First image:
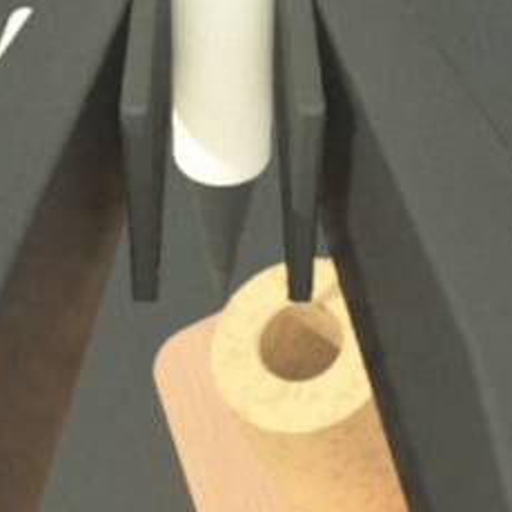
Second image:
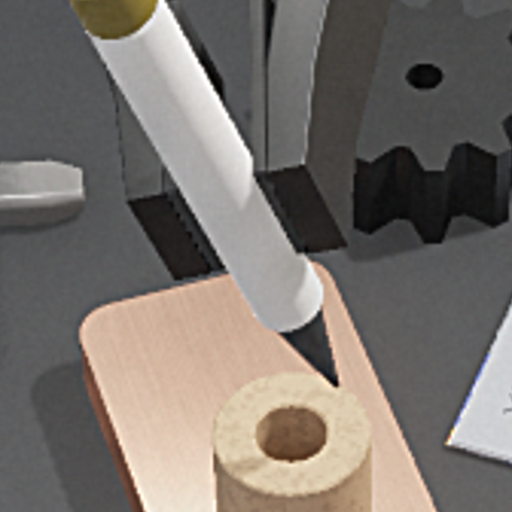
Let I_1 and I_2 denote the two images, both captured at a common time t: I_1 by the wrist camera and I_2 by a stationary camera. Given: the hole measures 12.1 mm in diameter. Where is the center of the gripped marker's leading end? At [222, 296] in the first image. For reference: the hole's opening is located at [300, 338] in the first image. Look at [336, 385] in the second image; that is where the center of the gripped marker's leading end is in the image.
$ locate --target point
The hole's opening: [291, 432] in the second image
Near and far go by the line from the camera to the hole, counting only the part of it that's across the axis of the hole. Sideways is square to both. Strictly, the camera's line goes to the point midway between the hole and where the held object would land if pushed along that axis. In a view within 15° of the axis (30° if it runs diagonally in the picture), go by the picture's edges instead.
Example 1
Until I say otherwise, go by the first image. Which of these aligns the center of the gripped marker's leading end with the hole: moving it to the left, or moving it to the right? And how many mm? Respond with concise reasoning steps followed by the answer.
Leading end at [222, 296], hole at [300, 338]
Gap along the axis ≈ 12.5 mm
Pushed straight in, it lands at [248, 345]
Its miss has a component of 49.8 px to the left
Scale that way ≈ 7.21 px/mm
Offset = 49.8 / 7.21 = 6.9 mm
So: 6.9 mm right
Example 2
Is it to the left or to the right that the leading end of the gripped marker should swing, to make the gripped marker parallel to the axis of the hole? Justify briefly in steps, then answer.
Leading end at [222, 296]
30 mm back along its center line: [222, 124]
If it were straight, that would be at [149, 156]
The difference has a component of 79.7 px to the right
At about 8.52 px/mm, that's 79.7 / 8.52 = 9.4 mm
Its back end leans asin(9.4 / 30) = 18° that way, so its leading end points to the left
So: right
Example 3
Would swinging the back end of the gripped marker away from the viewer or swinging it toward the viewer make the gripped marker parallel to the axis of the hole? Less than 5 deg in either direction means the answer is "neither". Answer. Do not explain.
neither
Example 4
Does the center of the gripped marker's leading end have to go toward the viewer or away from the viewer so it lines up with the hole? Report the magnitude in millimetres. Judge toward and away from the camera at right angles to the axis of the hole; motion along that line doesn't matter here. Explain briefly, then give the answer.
The first image: leading end at [222, 296], hole at [300, 338]
The second image: leading end at [336, 385], hole at [291, 432]
Let g be the gap along the axis, d the offset away from the first image's camera, and s the offset to the right in the first image
s ≈ -6.9 mm
In the first image it looks 9.1 mm out along the axis: 0.55 g + 0.84 d + 0.03 s = 9.1
In the second image it looks 7.4 mm out along the axis: 0.63 g - 0.73 d - 0.25 s = 7.4
Solving: g = 12.4 mm, d = 2.9 mm
So: 2.9 mm toward
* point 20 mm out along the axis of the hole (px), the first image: [262, 256]
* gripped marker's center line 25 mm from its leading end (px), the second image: [289, 303]
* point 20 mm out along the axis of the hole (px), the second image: [289, 353]
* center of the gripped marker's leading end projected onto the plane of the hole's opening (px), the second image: [337, 433]
